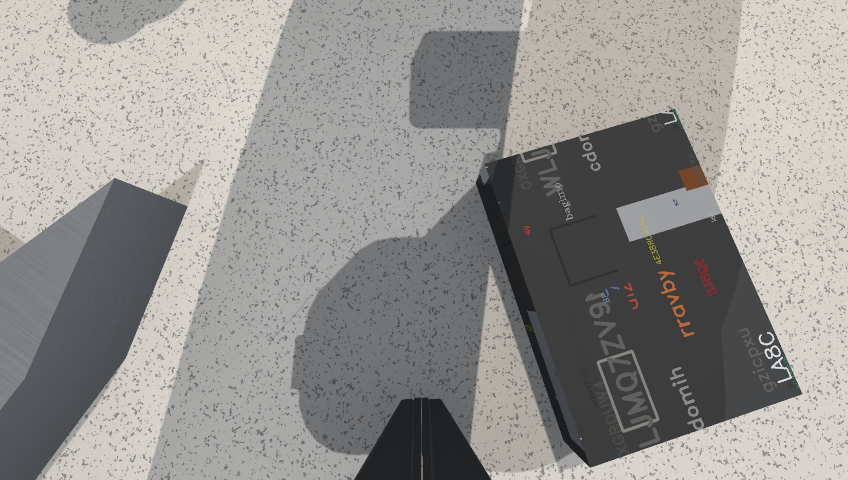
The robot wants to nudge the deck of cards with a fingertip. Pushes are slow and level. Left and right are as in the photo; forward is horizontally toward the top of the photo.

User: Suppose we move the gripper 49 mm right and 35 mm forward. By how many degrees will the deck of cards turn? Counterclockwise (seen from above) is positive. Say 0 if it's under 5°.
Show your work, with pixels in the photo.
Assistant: The push goes from (421, 419) to (577, 301).
In the photo, it goes mostly right.
The center of mass is at (619, 275). Projected to the push's height, it's at (611, 276).
The push's line passes through the center of mass.
Pushing right, through the center of mass, slides it with almost no turn.
Answer: 0

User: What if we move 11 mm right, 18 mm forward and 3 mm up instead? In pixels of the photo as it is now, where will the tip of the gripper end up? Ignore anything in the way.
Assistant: (457, 357)

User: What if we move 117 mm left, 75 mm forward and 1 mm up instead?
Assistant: (63, 176)
